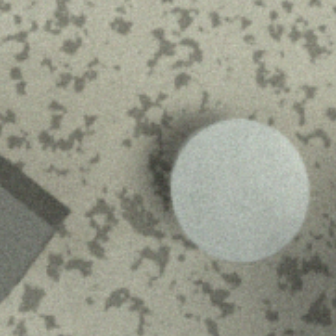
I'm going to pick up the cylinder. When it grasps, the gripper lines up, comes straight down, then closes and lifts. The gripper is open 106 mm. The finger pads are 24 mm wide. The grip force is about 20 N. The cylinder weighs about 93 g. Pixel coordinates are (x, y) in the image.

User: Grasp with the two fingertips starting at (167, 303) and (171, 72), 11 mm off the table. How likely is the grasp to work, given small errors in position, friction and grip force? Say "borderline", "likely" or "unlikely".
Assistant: borderline
